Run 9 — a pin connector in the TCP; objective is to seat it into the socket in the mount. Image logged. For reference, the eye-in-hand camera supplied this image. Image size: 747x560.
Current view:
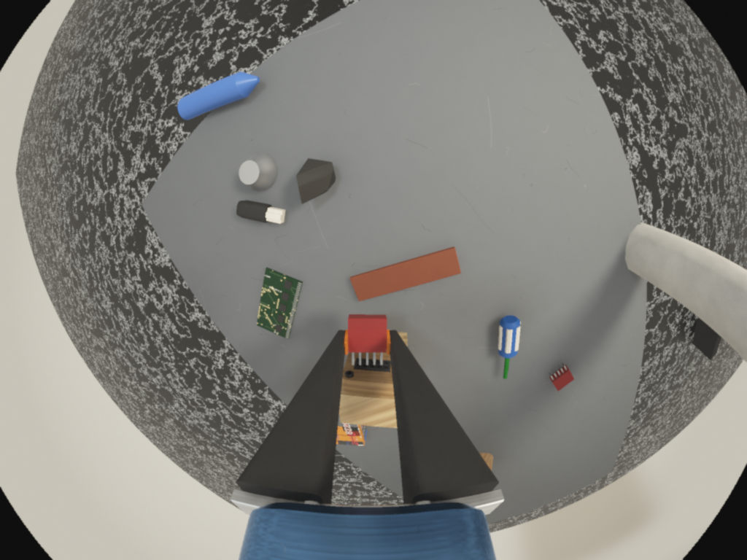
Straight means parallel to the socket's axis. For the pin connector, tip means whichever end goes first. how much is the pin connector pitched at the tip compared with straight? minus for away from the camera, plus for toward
+15.1°
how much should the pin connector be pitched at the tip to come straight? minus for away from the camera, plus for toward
-15.1°
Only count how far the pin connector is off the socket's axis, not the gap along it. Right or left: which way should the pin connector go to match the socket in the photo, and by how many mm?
Right, 4.0 mm
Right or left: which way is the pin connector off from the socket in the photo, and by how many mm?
Left, 4.0 mm
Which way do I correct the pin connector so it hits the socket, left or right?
right
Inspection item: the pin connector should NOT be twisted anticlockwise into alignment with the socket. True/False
True
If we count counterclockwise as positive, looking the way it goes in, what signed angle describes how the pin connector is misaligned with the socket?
7.3°
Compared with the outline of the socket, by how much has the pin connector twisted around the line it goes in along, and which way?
Anticlockwise, 7.3°.
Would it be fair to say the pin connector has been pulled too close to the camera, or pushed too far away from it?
pulled
